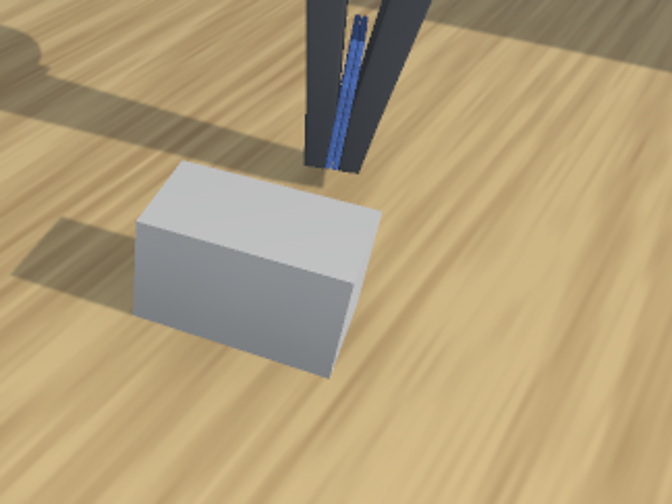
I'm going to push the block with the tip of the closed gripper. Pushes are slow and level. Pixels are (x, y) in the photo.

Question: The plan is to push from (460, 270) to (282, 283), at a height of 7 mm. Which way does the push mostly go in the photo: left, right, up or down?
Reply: left

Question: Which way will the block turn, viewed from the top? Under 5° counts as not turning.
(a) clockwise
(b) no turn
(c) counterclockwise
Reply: b
